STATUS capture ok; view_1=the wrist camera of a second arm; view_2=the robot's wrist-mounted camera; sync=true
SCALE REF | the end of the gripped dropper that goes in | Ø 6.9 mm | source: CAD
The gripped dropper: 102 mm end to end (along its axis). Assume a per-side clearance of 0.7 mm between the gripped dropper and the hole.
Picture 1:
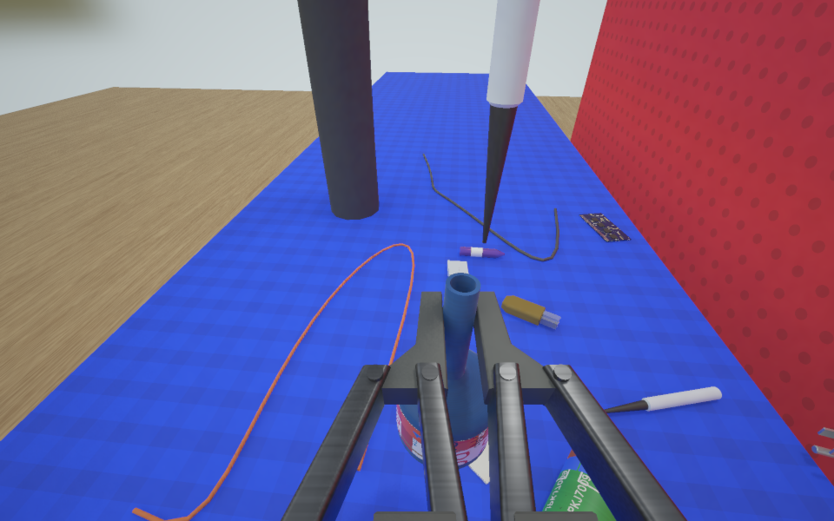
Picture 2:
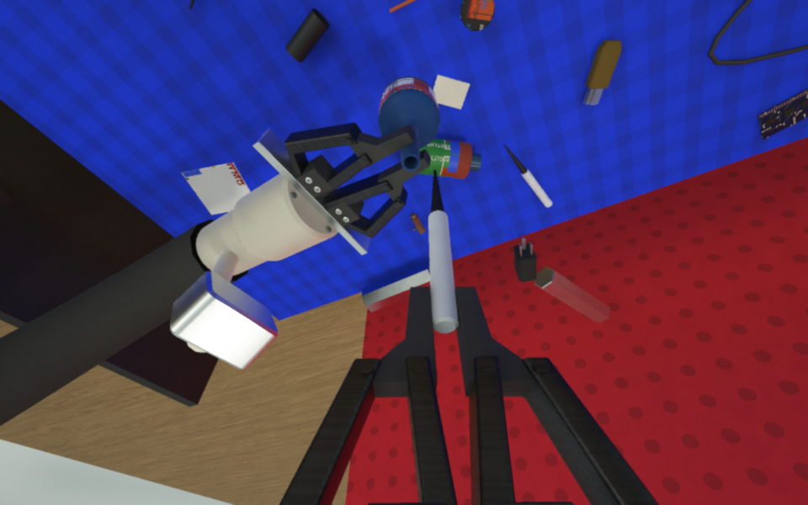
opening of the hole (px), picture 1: (463, 283)
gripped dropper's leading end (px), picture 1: (484, 242)
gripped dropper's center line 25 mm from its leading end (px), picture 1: (494, 169)
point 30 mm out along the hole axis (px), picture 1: (475, 197)
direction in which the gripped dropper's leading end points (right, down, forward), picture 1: [0.01, 0.78, 0.62]
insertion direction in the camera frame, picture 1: [-0.03, 0.80, 0.60]
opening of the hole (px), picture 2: (410, 162)
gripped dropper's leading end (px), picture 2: (434, 170)
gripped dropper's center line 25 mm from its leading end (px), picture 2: (436, 195)
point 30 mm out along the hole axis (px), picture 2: (412, 192)
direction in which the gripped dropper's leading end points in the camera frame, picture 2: [0.03, -0.68, 0.73]
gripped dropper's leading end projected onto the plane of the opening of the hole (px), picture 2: (433, 162)
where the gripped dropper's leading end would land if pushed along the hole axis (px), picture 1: (480, 263)
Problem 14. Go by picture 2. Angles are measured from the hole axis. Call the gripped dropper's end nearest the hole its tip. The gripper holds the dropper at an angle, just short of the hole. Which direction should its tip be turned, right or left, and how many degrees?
Left, 2.2 degrees
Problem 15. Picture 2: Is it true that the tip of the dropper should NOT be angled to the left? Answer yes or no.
no
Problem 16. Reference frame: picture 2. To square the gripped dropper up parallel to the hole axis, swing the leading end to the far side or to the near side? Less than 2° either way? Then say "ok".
ok
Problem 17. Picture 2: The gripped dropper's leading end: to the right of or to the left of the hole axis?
right
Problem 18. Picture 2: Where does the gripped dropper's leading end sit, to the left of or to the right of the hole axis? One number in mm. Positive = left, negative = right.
-13.0
